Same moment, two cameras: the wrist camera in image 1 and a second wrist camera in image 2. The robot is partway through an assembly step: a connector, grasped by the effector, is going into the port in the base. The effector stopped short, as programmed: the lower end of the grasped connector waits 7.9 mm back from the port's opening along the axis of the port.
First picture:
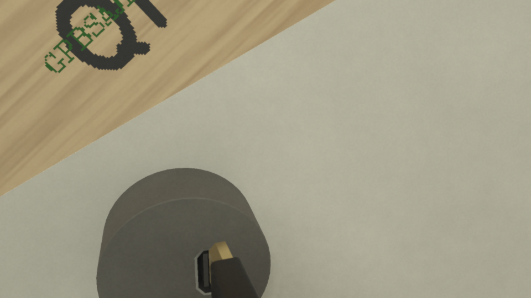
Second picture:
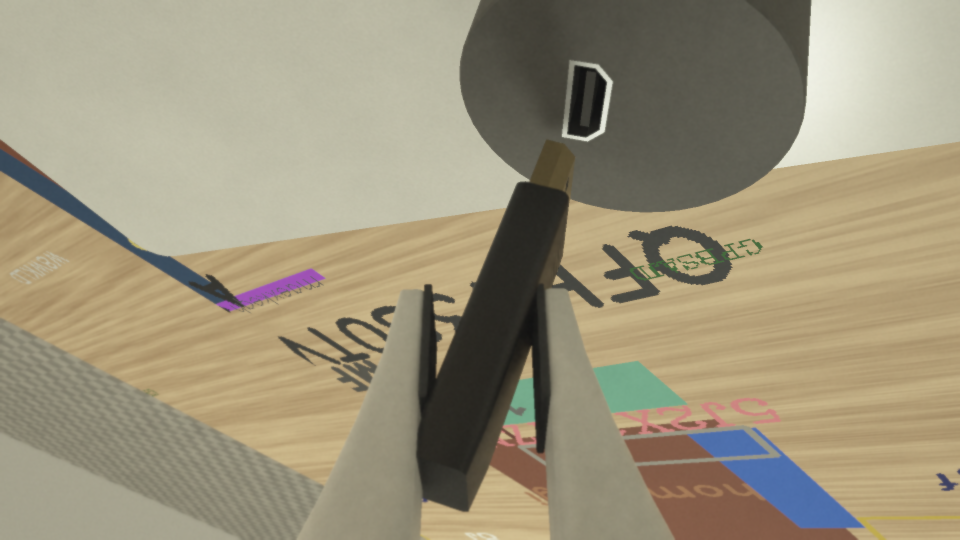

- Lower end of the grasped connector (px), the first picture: (217, 264)
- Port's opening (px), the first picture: (206, 272)
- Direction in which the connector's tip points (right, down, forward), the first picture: [-0.33, -0.34, 0.88]
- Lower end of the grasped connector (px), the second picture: (558, 174)
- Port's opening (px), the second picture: (586, 103)
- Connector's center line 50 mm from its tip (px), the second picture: (441, 481)
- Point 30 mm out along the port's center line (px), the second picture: (546, 271)
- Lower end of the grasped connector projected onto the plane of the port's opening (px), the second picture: (568, 135)
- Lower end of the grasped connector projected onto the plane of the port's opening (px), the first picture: (213, 249)
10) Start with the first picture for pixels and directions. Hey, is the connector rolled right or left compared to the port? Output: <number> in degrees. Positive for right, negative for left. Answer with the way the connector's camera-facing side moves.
0
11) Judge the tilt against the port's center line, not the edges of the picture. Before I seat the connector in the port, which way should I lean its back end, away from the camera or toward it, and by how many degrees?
Toward the camera, by 2 degrees.
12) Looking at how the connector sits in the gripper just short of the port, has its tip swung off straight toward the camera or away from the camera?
Its tip has swung 2° toward the camera.
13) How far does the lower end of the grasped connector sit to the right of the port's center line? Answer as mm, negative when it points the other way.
3.4
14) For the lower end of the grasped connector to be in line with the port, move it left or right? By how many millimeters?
Left, 3.4 mm
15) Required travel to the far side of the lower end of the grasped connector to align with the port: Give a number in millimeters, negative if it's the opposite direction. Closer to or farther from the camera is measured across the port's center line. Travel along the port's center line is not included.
6.9
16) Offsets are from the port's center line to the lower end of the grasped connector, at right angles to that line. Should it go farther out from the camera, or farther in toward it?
Farther out from the camera, 6.9 mm.
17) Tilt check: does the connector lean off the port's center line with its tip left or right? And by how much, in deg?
Left, 5°
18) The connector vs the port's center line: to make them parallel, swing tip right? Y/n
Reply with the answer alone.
Yes
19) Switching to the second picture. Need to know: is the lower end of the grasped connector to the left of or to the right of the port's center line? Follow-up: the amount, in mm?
Left, 1.6 mm
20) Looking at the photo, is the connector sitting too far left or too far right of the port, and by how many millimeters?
Too far left, 1.6 mm
